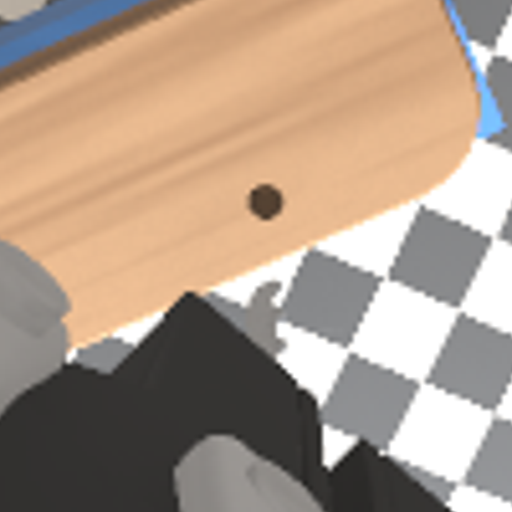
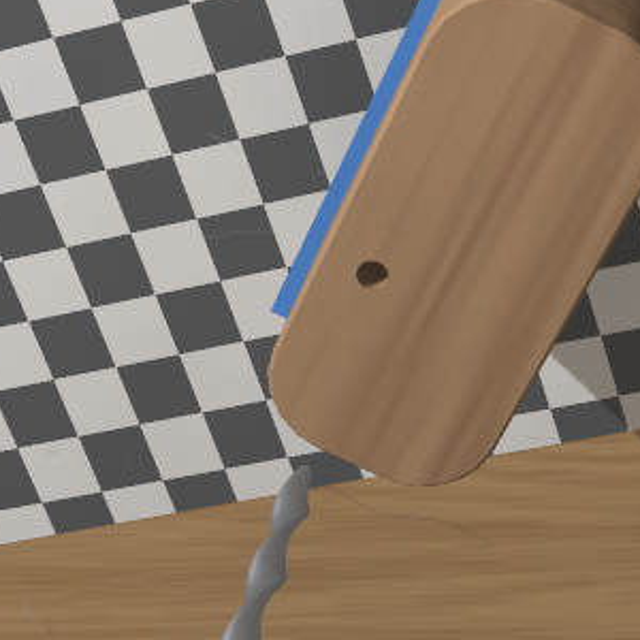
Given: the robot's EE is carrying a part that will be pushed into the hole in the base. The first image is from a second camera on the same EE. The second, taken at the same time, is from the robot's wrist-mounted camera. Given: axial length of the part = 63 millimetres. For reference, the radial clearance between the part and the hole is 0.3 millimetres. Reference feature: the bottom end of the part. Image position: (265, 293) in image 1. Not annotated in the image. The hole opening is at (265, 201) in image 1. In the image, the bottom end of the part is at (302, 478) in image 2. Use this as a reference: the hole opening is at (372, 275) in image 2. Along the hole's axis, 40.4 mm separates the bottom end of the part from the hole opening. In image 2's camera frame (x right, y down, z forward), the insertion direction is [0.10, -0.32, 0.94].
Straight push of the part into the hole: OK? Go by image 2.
Yes. It's lined up and straight, so push it straight in.
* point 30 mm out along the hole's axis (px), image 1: (268, 267)
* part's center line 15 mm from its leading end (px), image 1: (266, 341)
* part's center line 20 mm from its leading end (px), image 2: (248, 625)
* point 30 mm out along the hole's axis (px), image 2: (320, 416)
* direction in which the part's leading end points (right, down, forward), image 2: [0.10, -0.32, 0.94]
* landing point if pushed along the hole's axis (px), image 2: (376, 275)
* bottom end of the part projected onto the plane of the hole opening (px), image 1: (261, 199)

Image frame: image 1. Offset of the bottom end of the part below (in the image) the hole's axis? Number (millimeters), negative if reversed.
-0.3
